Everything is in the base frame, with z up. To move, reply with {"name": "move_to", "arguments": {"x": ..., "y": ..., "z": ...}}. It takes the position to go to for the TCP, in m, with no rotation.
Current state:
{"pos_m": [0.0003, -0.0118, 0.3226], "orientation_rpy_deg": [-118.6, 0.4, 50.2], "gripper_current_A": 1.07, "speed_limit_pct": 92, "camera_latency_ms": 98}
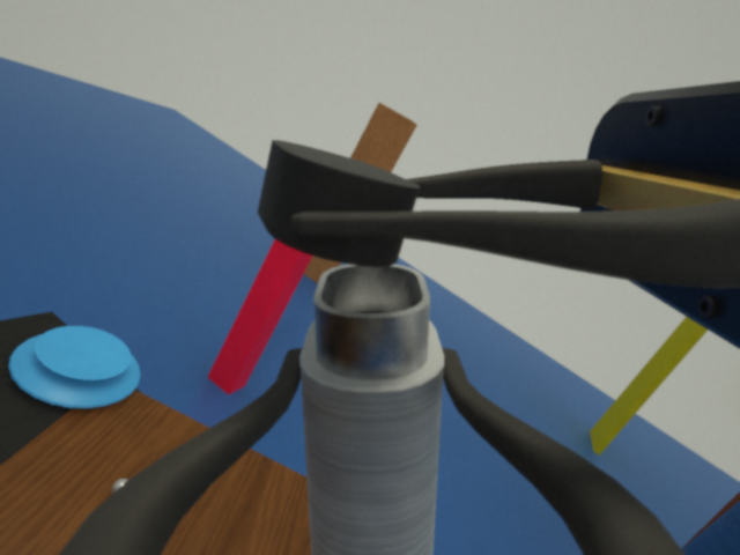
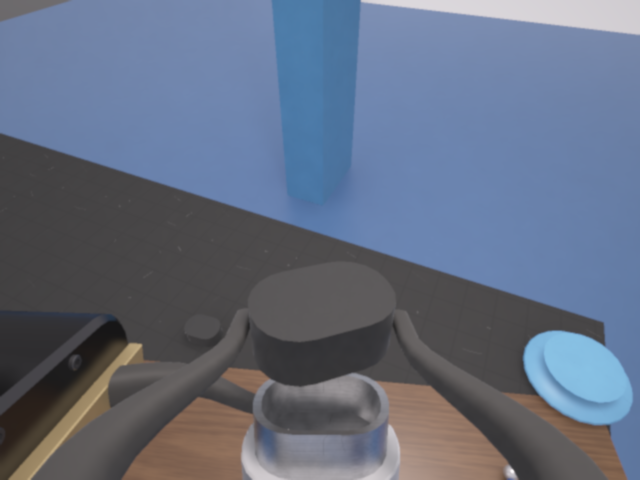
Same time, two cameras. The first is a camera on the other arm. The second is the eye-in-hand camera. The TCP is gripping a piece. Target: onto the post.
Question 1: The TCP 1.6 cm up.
{"name": "move_to", "arguments": {"x": 0.0003, "y": -0.0118, "z": 0.3386}}
